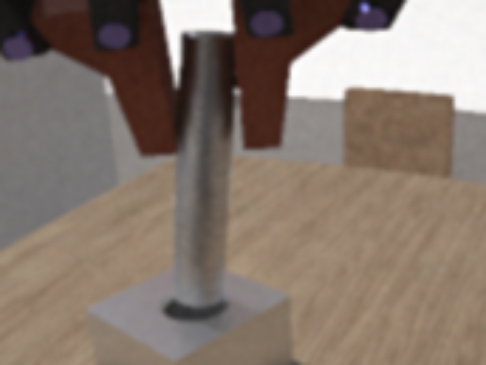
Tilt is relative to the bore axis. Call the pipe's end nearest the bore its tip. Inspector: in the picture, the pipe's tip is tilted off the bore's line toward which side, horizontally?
Left
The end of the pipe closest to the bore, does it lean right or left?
It leans left.
